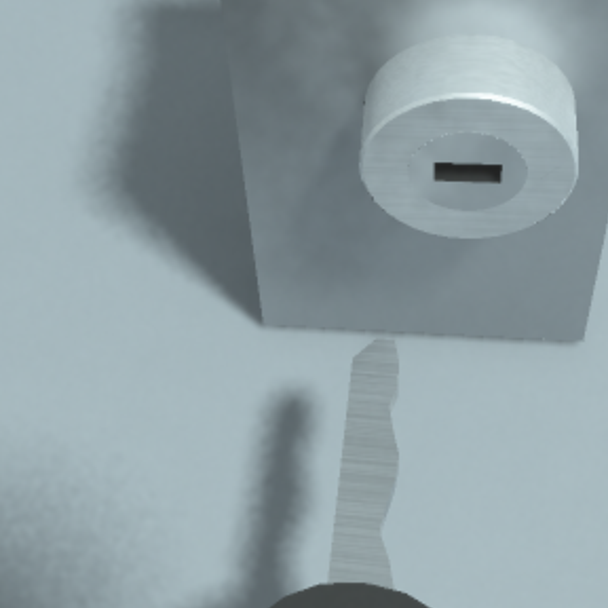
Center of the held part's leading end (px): (385, 346)
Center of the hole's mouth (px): (467, 172)
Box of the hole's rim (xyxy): [433, 162, 502, 183]
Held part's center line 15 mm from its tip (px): (375, 458)
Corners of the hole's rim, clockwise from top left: (434, 162), (502, 164), (500, 183), (433, 180)
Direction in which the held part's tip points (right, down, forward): [0.13, -0.72, 0.68]
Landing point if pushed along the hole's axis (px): (389, 272)

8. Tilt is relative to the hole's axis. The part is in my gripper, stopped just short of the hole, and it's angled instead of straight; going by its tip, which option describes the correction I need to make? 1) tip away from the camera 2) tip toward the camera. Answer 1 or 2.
2

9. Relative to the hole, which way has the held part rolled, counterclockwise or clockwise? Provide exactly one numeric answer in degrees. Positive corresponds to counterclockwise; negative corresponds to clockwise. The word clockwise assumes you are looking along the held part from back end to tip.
-1

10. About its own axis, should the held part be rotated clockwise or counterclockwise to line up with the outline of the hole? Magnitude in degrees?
1 degree counterclockwise

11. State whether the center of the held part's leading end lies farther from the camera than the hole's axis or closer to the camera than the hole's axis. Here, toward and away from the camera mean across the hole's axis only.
Farther

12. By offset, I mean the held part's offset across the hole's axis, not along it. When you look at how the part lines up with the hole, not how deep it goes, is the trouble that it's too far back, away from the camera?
Yes
